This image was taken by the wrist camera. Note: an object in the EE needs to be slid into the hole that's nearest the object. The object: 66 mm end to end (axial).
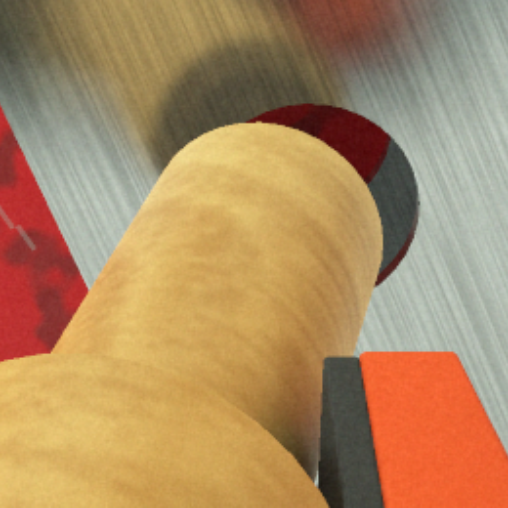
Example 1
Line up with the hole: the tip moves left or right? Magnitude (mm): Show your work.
Tip at [270, 221], hole at [307, 208]
Gap along the axis ≈ 7.4 mm
Pushed straight in, it lands at [264, 181]
Its miss has a component of 38.2 px left
Scale that way ≈ 12.96 px/mm
Offset = 38.2 / 12.96 = 2.9 mm
=> Right, 2.9 mm
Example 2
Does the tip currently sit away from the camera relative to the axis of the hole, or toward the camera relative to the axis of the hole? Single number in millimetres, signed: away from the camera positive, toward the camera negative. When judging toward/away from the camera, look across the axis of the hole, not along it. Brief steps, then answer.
Tip at [270, 221], hole at [307, 208]
Gap along the axis ≈ 7.4 mm
Pushed straight in, it lands at [264, 181]
Its miss has a component of 34.1 px toward the camera
Scale that way ≈ 11.96 px/mm
Offset = 34.1 / 11.96 = 2.9 mm
=> -2.9
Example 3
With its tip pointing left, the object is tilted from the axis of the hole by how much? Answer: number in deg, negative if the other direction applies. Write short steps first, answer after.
Tip at [270, 221]
30 mm back along its center line: [172, 437]
If it were straight, that would be at [302, 441]
The difference has a component of 128.4 px left
At about 17.29 px/mm, that's 128.4 / 17.29 = 7.4 mm
Its rear end leans asin(7.4 / 30) = 14° that way, so its tip points right
=> -14
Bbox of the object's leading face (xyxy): [183, 138, 358, 301]
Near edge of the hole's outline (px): [290, 105]
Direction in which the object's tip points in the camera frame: [0.27, -0.27, 0.93]
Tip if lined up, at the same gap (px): [315, 250]
